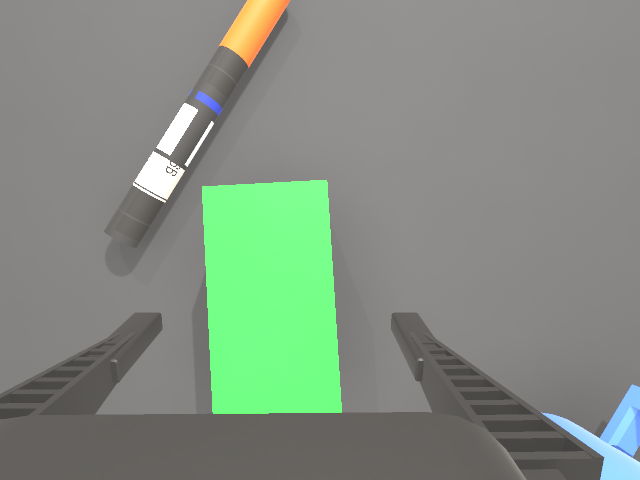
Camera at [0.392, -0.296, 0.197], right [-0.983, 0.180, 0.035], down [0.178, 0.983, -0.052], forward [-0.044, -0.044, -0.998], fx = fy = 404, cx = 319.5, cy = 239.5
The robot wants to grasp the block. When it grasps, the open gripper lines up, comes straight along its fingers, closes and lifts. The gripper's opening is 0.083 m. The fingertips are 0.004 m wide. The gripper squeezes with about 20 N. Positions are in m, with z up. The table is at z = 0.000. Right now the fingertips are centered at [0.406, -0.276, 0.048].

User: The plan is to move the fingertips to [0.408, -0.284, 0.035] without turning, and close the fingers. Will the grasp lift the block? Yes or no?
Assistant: Yes

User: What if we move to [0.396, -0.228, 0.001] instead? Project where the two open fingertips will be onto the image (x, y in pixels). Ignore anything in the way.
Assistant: [235, 402] and [409, 401]

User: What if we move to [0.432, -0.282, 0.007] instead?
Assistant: [135, 304] and [315, 304]

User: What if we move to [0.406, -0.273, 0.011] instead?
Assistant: [192, 314] and [375, 314]

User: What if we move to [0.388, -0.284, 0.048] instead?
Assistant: [208, 288] and [434, 289]

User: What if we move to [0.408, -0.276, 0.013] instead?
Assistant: [186, 310] and [371, 310]

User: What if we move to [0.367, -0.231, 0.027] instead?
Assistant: [292, 404] and [491, 402]
